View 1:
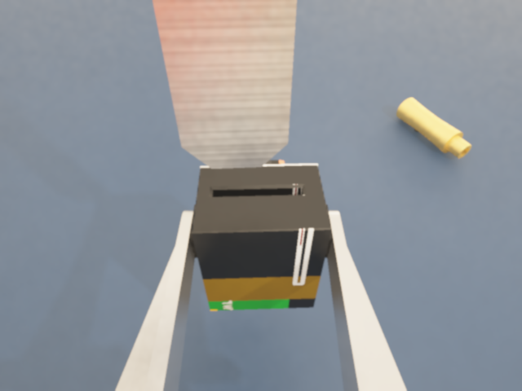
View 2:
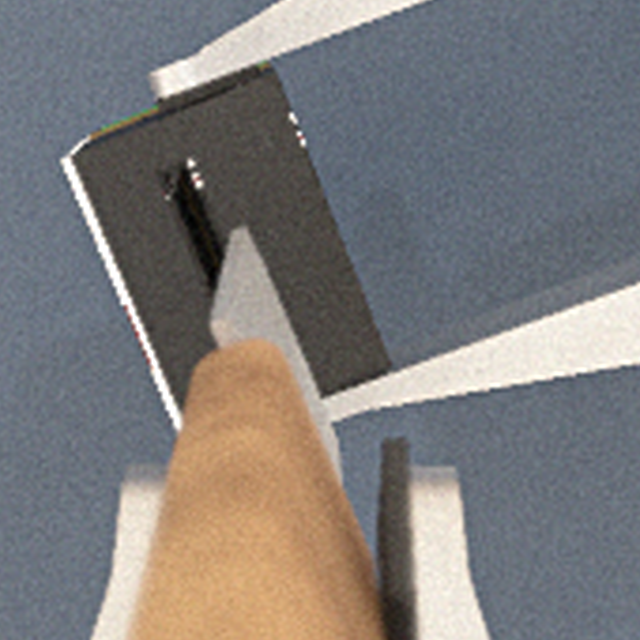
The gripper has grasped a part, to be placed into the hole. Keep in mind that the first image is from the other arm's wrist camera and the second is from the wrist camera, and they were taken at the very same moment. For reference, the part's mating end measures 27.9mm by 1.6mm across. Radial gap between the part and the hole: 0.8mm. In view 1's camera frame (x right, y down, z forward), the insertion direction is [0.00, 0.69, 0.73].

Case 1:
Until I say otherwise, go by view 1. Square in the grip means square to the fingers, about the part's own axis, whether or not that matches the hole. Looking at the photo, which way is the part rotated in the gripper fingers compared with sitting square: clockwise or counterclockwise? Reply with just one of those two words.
counterclockwise
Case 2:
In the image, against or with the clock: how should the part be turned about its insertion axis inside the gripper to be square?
with the clock
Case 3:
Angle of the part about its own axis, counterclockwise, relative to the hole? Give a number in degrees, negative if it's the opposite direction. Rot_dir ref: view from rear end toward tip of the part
+1
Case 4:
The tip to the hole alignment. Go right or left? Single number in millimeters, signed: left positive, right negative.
-6
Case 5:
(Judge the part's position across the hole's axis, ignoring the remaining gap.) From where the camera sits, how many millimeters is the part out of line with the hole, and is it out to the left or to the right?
6 mm, to the left
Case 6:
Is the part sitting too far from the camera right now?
No
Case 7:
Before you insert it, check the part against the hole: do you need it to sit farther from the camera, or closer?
Farther
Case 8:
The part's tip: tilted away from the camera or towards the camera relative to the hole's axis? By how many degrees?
towards, 2°
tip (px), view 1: [236, 166]
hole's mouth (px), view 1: [257, 190]
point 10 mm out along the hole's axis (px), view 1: [257, 167]
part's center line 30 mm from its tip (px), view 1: [229, 61]
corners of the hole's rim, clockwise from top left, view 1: [212, 188], [302, 185], [303, 192], [212, 195]
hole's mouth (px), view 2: [219, 277]
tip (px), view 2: [286, 324]
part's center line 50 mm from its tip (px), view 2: [284, 437]
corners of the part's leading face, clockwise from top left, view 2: [260, 273], [266, 270], [311, 375], [305, 377]
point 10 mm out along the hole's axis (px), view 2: [219, 290]
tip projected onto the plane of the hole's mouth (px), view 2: [281, 301]
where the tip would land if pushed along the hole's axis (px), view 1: [239, 205]
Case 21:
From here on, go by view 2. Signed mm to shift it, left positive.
8 mm
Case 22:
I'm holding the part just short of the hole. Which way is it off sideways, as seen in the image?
Right.
